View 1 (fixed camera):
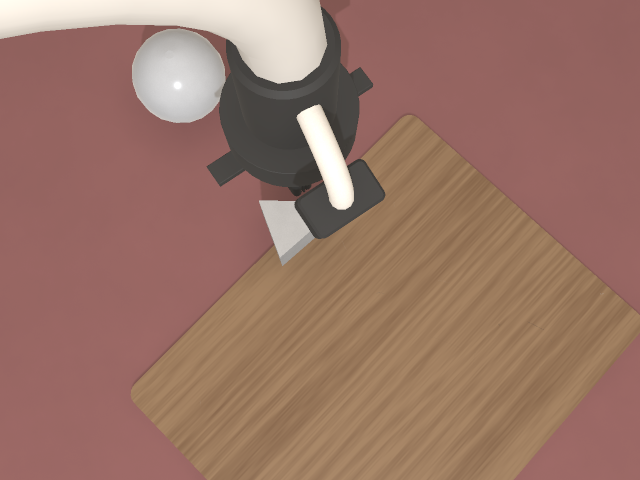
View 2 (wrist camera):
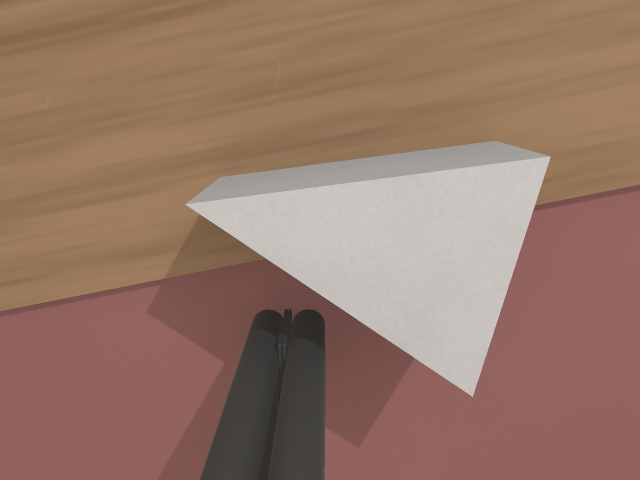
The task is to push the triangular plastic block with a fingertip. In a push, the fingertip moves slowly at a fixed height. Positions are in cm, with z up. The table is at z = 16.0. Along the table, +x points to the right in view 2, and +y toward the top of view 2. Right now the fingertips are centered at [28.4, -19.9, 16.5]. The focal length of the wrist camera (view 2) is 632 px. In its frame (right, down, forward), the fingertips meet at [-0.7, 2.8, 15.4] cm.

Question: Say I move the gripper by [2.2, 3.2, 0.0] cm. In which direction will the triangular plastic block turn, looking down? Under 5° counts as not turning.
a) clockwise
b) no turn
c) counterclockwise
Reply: b

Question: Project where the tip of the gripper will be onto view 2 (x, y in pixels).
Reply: [384, 224]

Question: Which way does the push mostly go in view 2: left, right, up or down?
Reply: up

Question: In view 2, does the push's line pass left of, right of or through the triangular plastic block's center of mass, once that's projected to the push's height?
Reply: Through it
